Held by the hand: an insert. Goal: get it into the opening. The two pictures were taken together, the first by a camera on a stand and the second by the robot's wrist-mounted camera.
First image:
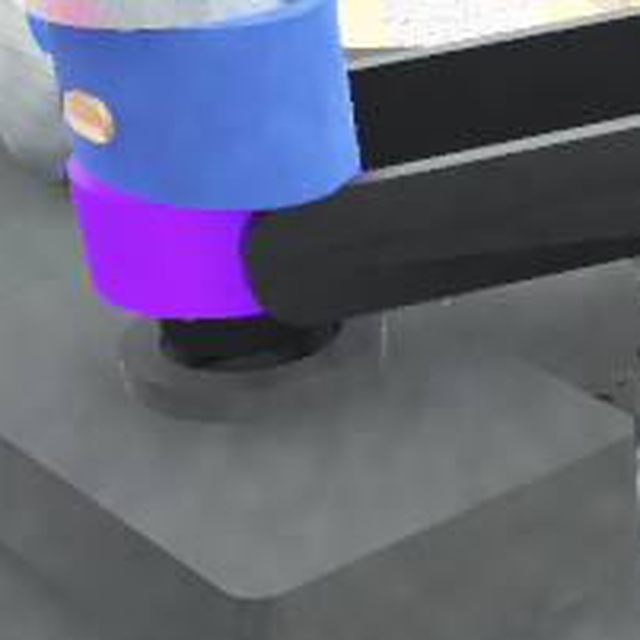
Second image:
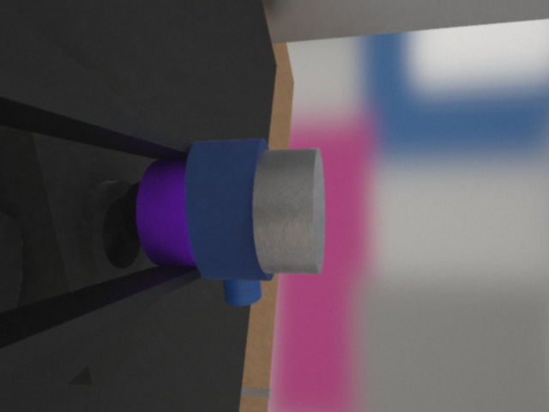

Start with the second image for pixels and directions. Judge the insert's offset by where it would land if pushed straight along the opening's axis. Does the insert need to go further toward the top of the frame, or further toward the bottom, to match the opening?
Further toward the bottom

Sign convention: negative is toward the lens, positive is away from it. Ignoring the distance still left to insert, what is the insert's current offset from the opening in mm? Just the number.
2.2
